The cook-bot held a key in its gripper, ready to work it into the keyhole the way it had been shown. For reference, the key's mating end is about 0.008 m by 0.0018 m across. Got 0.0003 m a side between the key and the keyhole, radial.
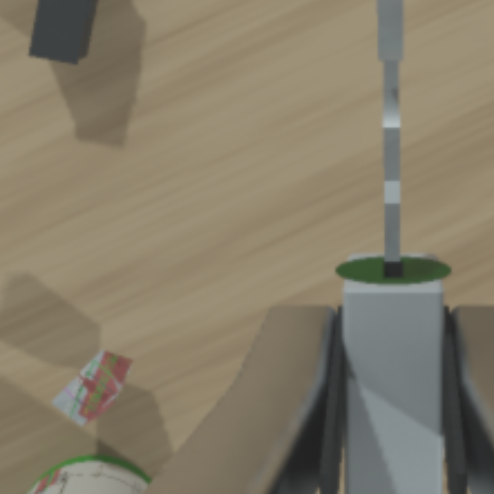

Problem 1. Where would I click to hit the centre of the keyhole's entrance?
x=393, y=270
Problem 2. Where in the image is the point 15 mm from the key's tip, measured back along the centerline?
x=391, y=130
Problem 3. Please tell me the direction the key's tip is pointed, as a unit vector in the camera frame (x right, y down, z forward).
[0.01, 1.00, 0.08]
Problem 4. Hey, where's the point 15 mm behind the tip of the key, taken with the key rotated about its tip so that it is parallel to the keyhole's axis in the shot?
x=392, y=130
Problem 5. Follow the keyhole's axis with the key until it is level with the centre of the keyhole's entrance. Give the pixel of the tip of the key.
x=392, y=279
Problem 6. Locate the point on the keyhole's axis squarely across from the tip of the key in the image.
x=393, y=250
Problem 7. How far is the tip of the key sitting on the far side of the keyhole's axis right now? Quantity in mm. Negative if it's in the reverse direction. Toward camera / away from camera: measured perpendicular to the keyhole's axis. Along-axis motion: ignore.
-4
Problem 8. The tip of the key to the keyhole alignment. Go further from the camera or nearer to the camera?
further
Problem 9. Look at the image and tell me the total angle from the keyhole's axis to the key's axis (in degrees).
0.7
